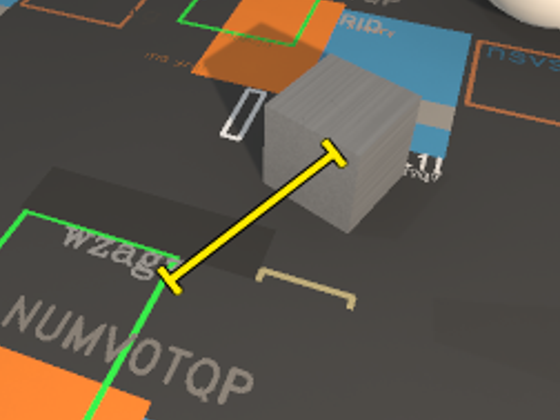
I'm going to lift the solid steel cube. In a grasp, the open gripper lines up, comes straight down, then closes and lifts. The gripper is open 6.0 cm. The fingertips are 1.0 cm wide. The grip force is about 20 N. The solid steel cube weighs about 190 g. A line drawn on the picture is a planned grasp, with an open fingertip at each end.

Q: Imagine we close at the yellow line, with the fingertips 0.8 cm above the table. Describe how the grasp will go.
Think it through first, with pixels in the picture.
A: Open fingertips: (169, 280) and (334, 153)
Way in: a finger hits the solid steel cube at (338, 82).
Answer: A finger hits the solid steel cube on the way in.
